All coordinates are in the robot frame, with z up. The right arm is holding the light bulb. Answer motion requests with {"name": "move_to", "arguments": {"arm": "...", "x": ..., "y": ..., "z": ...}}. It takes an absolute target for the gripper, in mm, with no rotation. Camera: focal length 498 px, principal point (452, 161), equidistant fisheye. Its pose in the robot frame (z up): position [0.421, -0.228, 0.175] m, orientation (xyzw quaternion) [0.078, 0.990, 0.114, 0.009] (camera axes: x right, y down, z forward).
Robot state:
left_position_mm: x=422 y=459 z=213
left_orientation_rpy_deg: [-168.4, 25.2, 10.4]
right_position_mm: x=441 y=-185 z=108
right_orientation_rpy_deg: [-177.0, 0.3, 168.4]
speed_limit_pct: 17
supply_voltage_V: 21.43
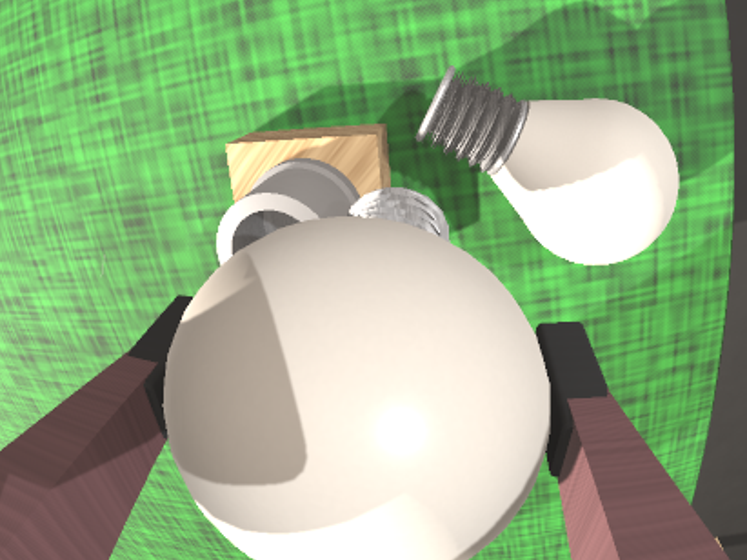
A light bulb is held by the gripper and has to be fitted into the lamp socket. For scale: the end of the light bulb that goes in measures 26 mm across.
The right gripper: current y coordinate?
-185
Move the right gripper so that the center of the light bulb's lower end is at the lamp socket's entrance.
{"name": "move_to", "arguments": {"arm": "right", "x": 477, "y": -180, "z": 100}}
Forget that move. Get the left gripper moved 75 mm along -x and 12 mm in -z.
{"name": "move_to", "arguments": {"arm": "left", "x": 347, "y": 459, "z": 201}}
